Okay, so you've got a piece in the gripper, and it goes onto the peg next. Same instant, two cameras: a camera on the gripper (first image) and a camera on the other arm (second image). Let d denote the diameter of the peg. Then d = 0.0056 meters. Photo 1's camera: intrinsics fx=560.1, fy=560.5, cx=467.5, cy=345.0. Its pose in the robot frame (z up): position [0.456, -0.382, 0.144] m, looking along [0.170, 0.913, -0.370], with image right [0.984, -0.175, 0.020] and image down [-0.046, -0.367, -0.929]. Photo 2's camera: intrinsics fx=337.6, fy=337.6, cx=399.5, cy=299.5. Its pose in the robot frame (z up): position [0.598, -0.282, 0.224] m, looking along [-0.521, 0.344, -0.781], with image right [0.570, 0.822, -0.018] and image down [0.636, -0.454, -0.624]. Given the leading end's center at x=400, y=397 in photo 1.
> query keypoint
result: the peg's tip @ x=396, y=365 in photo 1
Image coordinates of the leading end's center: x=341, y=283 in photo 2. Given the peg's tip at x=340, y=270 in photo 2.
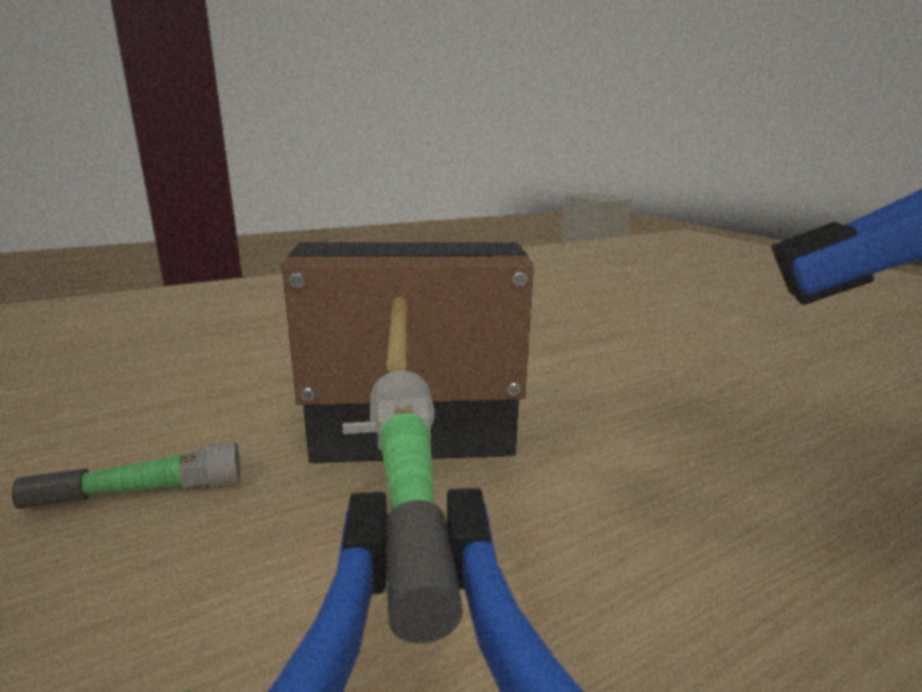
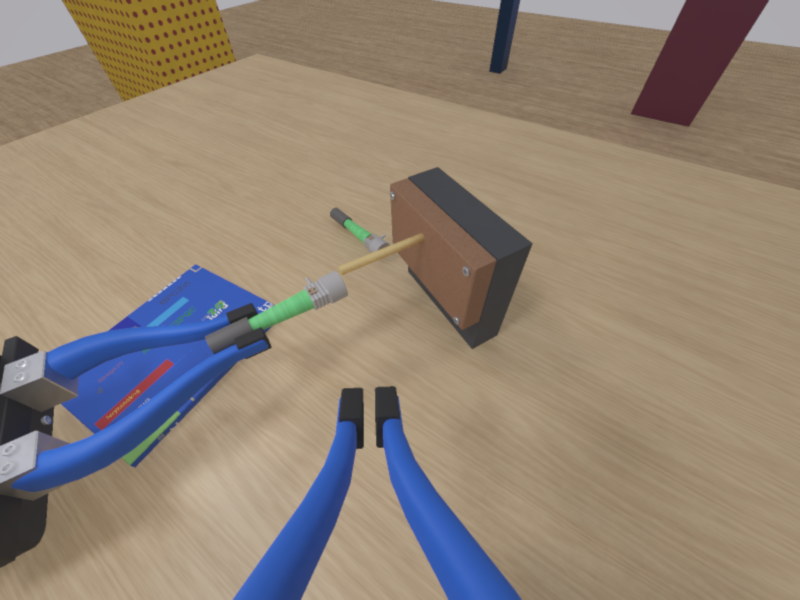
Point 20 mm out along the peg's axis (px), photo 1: x=394, y=397
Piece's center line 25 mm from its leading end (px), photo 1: x=405, y=443
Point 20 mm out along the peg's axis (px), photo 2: x=307, y=284
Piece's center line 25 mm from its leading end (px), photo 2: x=303, y=301
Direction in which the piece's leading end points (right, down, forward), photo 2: [0.83, -0.44, 0.34]
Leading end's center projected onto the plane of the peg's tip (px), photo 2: x=343, y=282
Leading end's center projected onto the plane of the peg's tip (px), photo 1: x=400, y=395
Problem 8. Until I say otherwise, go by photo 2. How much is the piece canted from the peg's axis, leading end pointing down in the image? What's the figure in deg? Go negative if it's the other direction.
-3
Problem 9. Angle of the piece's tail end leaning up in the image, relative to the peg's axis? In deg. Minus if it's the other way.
-3
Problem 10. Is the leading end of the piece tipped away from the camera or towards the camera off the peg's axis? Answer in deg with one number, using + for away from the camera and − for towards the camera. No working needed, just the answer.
+3
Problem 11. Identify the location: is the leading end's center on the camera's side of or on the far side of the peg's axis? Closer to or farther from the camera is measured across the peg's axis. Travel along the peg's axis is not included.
Far side
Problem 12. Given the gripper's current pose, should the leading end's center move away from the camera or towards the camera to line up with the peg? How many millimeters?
Towards, 6.4 mm
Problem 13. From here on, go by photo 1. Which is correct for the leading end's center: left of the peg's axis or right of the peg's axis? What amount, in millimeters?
Right, 1.6 mm
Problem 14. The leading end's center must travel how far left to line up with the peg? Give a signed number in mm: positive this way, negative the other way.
+1.6
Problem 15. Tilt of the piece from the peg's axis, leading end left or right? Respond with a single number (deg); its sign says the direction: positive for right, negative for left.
-4
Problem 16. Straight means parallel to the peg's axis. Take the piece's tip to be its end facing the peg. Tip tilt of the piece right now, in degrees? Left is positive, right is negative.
+4°
